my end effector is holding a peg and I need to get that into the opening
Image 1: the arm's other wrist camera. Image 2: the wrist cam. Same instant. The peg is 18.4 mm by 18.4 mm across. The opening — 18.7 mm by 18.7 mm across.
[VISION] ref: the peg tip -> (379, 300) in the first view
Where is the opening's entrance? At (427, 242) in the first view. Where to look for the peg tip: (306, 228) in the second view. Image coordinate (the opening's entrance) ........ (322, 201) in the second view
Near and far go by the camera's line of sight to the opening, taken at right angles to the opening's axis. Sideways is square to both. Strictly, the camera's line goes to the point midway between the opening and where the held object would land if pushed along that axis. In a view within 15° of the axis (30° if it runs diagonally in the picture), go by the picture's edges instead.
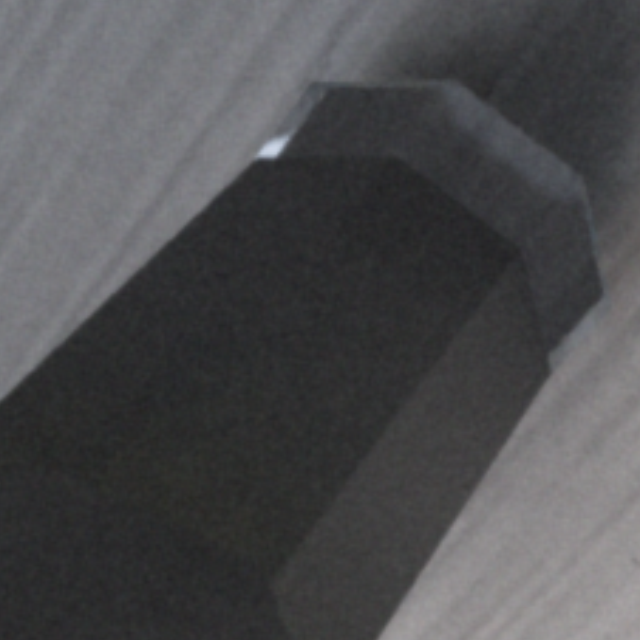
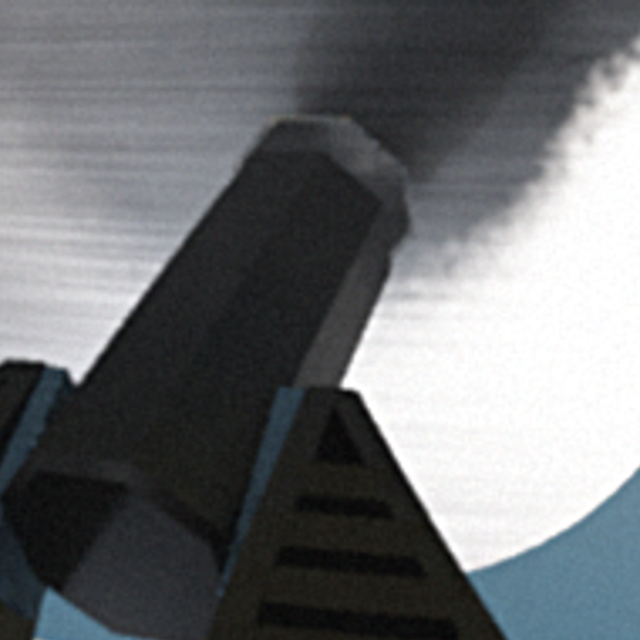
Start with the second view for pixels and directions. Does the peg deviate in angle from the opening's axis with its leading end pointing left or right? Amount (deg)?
0°
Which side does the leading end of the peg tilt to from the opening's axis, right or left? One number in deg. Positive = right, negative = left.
0
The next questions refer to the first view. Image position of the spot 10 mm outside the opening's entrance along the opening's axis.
(343, 344)
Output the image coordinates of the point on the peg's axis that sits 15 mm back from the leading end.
(232, 477)
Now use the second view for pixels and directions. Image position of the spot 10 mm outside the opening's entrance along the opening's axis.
(293, 248)
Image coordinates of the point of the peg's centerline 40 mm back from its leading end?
(153, 494)
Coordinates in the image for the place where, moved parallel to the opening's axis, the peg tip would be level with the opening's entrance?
(322, 201)
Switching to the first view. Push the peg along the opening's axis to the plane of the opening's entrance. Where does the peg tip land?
(427, 242)
